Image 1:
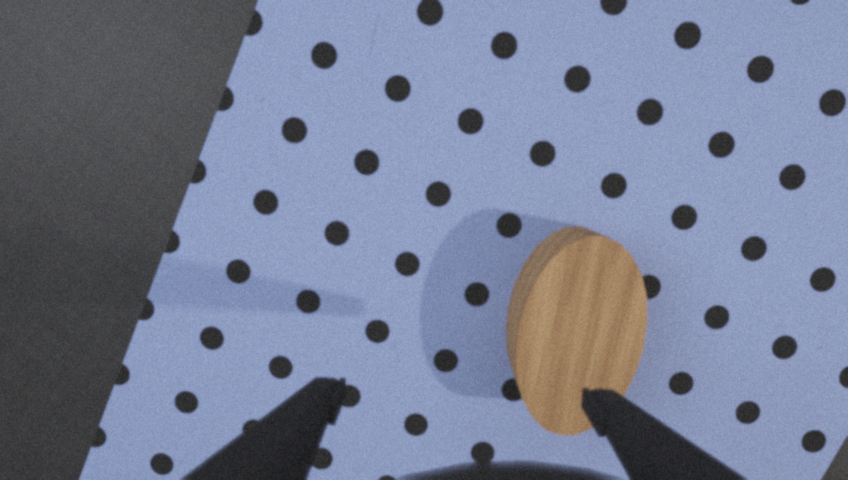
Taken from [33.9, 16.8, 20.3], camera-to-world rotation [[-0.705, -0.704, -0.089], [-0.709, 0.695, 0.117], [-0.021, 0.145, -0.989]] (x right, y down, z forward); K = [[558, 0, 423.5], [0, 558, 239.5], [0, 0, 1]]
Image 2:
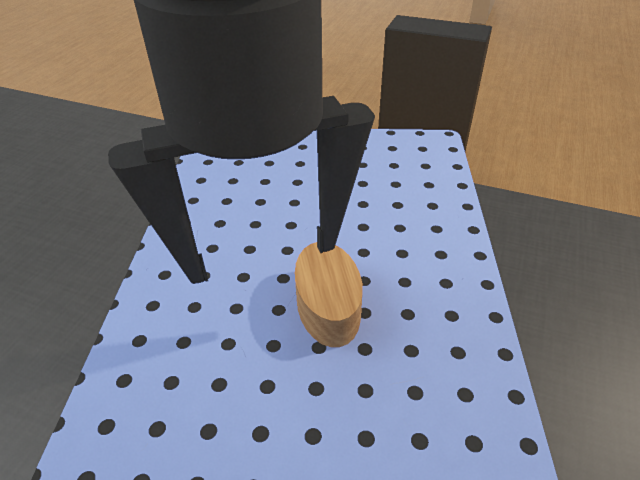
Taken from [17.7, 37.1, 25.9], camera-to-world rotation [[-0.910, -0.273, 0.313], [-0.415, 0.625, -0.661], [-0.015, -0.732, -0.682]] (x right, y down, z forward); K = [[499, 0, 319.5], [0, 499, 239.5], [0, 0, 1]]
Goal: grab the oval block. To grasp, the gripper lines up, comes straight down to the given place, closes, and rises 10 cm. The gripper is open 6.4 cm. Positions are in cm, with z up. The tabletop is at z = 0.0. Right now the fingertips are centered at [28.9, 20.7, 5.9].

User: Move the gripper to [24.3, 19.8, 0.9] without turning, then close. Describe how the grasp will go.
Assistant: It slips out as the fingers close.

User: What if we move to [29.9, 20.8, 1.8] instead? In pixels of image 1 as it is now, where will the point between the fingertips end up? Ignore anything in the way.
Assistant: [434, 323]

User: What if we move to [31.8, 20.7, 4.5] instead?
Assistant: [392, 305]

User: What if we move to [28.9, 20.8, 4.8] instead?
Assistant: [460, 377]

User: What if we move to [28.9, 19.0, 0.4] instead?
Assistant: [490, 298]
